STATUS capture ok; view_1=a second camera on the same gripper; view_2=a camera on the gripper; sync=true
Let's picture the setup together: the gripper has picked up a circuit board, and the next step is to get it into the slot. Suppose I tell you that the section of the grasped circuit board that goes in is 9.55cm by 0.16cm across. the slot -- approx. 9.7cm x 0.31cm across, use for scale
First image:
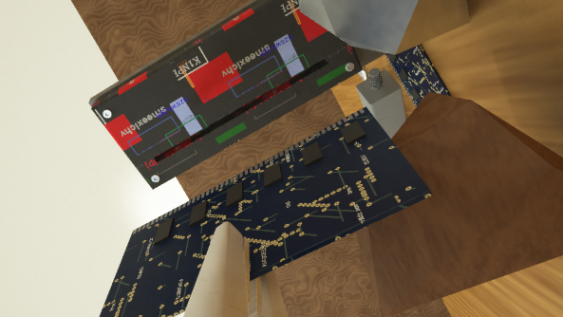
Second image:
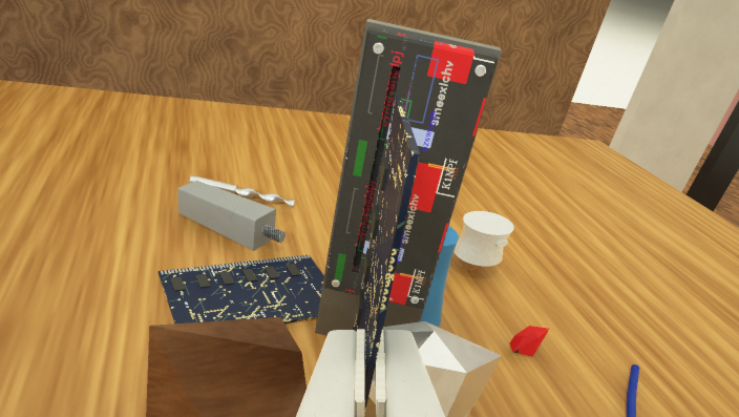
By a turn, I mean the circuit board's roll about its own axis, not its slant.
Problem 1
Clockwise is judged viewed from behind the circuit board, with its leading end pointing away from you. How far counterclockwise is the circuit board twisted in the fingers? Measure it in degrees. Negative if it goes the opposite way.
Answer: -9.4

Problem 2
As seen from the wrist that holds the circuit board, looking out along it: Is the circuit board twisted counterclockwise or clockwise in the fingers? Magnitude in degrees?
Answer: 9.4° clockwise

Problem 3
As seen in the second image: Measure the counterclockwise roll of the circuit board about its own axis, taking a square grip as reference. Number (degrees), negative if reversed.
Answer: -9.4

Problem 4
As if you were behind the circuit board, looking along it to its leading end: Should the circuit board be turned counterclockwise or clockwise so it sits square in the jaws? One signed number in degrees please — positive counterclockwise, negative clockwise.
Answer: 9.4
